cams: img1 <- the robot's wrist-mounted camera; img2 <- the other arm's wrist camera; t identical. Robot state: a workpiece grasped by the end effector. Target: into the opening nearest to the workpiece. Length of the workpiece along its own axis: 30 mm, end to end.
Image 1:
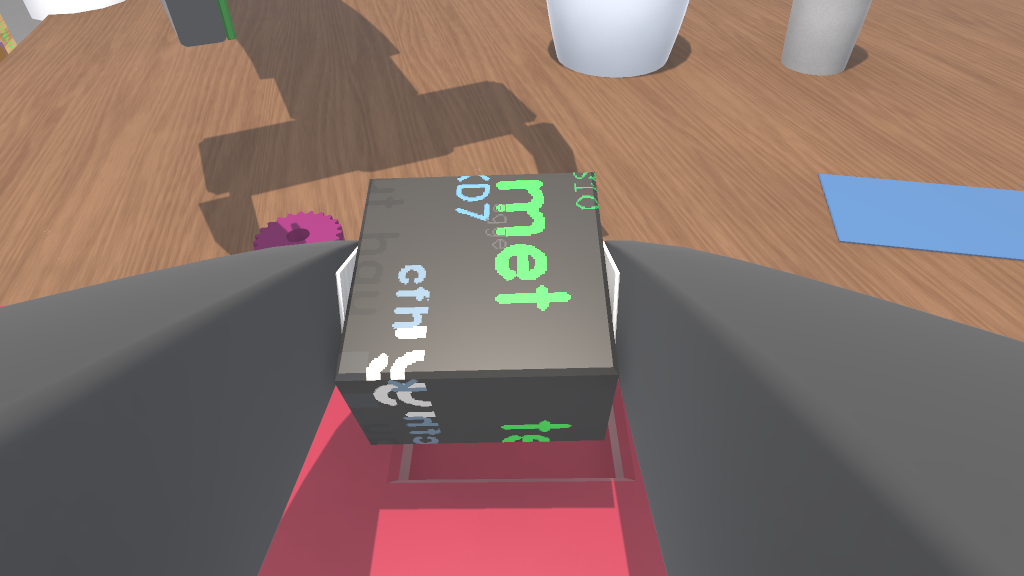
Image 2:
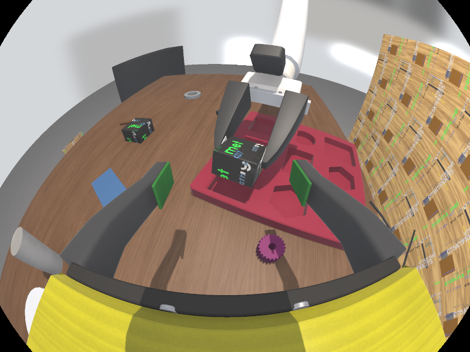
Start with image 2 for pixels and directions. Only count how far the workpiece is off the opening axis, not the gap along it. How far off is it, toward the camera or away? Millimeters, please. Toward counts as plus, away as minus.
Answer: -1 mm
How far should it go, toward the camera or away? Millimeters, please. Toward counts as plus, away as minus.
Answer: +1 mm
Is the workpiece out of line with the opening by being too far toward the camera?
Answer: No
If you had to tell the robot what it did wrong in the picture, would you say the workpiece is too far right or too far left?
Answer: I'd say it's too far right.
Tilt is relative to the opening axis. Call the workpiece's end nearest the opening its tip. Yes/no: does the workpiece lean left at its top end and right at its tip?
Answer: no
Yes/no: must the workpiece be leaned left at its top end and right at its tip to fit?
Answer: yes
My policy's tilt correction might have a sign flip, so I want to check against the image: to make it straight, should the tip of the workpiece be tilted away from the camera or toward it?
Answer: The tip should be tilted away from the camera.
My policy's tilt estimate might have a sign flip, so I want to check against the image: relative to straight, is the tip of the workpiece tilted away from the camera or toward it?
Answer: The tip is tilted toward the camera.
